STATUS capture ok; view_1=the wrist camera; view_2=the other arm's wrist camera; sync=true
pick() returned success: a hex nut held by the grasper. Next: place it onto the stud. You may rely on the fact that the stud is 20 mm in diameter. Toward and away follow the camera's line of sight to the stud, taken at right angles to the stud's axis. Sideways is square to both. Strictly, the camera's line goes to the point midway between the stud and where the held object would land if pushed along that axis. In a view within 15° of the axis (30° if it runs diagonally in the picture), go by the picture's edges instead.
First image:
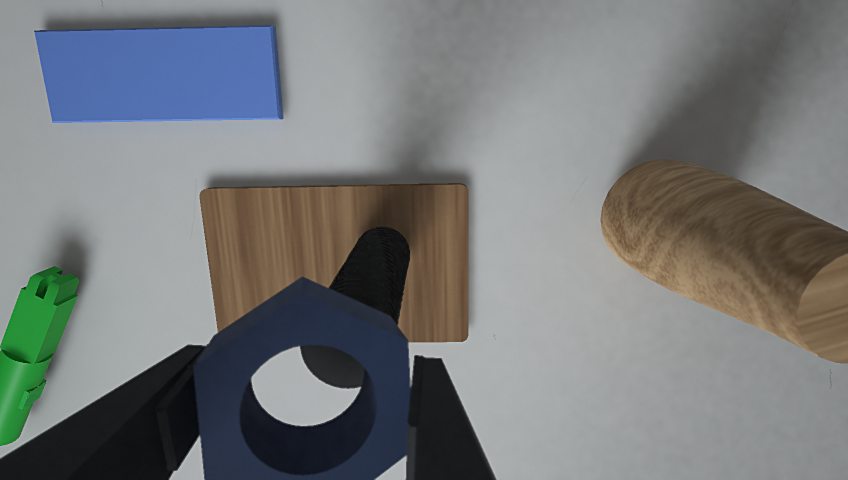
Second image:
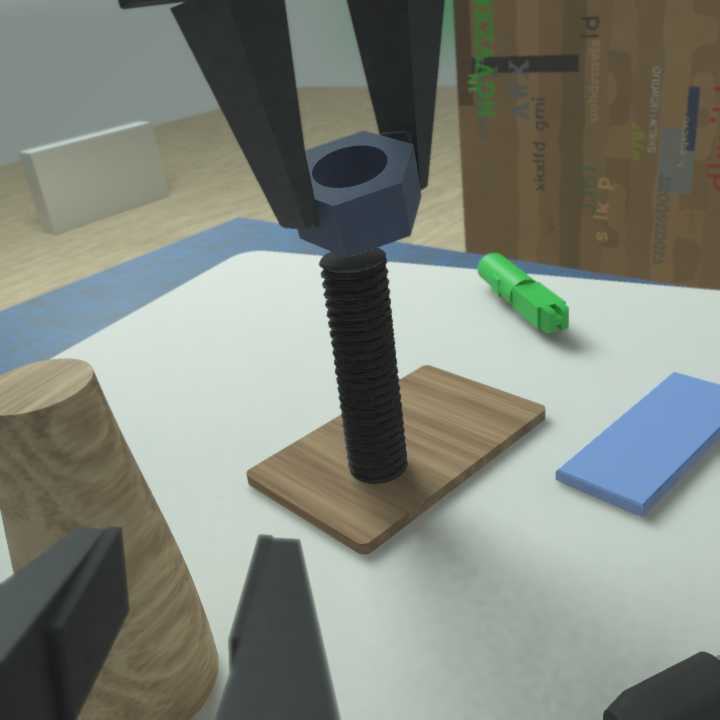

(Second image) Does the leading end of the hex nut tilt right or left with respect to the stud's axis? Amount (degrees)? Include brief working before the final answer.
Leading end at (361,218)
10 mm back along its center line: (354,188)
If it were straight, that would be at (357,183)
The difference has a component of 3.4 px left
At about 3.61 px/mm, that's 3.4 / 3.61 = 0.9 mm
Its tail end leans asin(0.9 / 10) = 5° that way, so its leading end points right
Answer: 5° right
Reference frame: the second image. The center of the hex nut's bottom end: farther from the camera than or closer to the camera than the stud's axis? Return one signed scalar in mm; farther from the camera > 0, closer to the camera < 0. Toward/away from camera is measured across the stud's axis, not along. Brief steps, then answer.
The second image: leading end at (361,218), stud at (352,256)
The first image: leading end at (309,372), stud at (345,349)
Let g be the gap along the axis, d the offset away from the second image's camera, and s the offset to the right in the second image
s ≈ 3.8 mm
In the second image it looks 10.3 mm out along the axis: 0.94 g + 0.33 d = 10.3
In the first image it looks 6.3 mm out along the axis: 0.48 g + 0.83 d - 0.28 s = 6.3
Solving: g = 9.8 mm, d = 3.2 mm
Answer: +3.2
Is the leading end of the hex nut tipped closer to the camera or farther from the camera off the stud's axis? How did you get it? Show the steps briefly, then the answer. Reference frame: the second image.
Leading end at (361,218)
10 mm back along its center line: (354,188)
If it were straight, that would be at (357,183)
The difference has a component of 2.7 px closer to the camera
At about 0.91 px/mm, that's 2.7 / 0.91 = 3.0 mm
Its tail end leans asin(3.0 / 10) = 17° that way, so its leading end points farther from the camera
Answer: Farther
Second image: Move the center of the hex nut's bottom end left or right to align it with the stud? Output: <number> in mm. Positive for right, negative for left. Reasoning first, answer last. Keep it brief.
Leading end at (361,218), stud at (352,256)
Gap along the axis ≈ 9.8 mm
Pushed straight on, it lands at (365,250)
Its miss has a component of 13.2 px right
Scale that way ≈ 3.46 px/mm
Offset = 13.2 / 3.46 = 3.8 mm
Answer: -3.8
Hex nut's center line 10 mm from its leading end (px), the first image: (309,393)
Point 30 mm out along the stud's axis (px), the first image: (308,442)
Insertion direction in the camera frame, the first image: [0.03, -0.25, 0.97]
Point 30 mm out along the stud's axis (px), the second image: (339,150)
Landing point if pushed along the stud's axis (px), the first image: (321,348)
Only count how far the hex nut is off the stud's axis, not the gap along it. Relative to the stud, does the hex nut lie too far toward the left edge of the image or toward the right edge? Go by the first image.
It lies too far toward the left edge.
